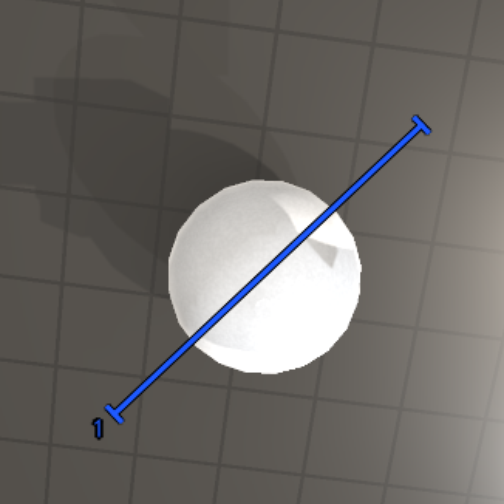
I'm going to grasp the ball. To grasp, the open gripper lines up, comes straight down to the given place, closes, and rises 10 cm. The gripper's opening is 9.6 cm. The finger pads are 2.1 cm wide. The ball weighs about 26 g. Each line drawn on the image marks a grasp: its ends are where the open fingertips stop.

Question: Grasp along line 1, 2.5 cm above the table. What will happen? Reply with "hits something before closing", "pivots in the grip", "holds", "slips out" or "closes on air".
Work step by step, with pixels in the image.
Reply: Open fingertips: (114, 414) and (421, 125)
Way in: clear.
The fingers overlap it by 1.8 cm from their tips.
Width at the pads: 4.2 cm
Once gripped, the pads press on it about 10° from head-on.
Weight: about 26 g
Center of mass: (264, 275), 0.1 cm horizontally from the middle of where it's gripped
The pads can hold that.
Answer: holds
